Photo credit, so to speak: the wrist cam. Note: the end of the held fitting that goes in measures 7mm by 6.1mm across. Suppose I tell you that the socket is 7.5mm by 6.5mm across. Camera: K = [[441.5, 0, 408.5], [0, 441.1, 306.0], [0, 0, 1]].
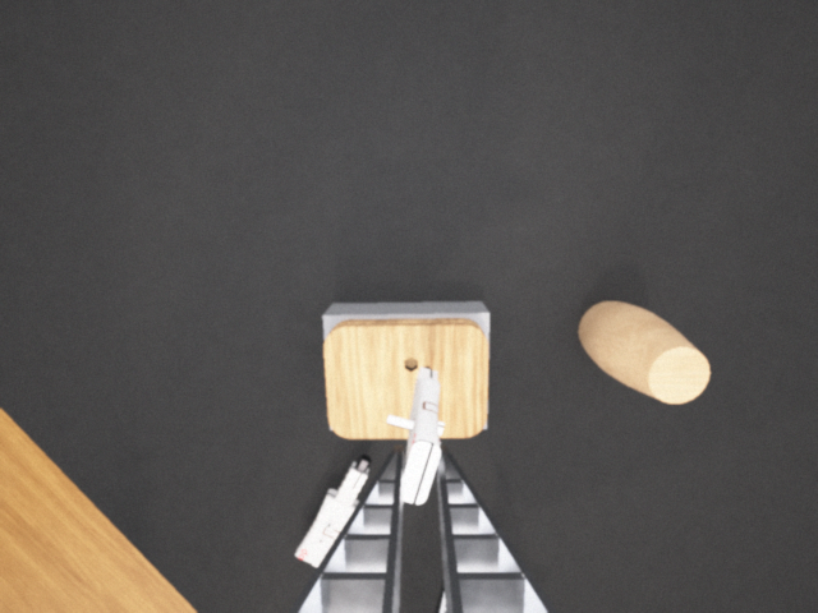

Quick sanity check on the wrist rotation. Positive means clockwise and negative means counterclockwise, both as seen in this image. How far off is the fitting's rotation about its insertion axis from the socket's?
16°

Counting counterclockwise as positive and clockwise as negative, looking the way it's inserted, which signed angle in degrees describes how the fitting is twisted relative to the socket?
-16°

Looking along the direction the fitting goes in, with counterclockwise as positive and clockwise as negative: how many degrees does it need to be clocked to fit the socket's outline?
16°

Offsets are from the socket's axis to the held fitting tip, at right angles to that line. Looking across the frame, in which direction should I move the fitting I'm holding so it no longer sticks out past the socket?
To the left.

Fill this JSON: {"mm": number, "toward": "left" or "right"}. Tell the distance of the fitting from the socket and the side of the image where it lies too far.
{"mm": 6.9, "toward": "right"}

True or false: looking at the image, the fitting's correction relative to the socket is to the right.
False

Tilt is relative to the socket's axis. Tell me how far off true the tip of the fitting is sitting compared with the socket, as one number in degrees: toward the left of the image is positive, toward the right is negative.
-3°

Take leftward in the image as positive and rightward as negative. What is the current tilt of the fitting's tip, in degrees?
-3°

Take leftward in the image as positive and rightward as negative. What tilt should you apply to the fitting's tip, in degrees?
3°

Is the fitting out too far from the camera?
Yes
